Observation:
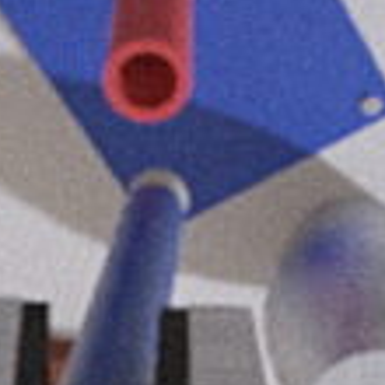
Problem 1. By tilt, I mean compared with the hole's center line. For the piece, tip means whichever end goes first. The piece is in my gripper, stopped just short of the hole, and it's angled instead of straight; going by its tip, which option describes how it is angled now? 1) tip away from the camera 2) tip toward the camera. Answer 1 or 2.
1

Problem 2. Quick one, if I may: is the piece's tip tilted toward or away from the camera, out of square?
Away

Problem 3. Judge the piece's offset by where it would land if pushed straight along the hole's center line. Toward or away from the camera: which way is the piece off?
Away from the camera

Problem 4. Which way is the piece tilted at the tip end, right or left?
Right

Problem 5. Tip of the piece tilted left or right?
Right

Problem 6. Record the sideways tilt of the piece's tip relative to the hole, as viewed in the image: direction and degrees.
Right, 3°

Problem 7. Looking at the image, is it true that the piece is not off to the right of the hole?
No

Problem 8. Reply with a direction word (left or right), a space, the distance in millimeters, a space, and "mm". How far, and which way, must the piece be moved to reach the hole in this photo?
left 3.1 mm

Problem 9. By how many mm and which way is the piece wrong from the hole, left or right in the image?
3.1 mm right
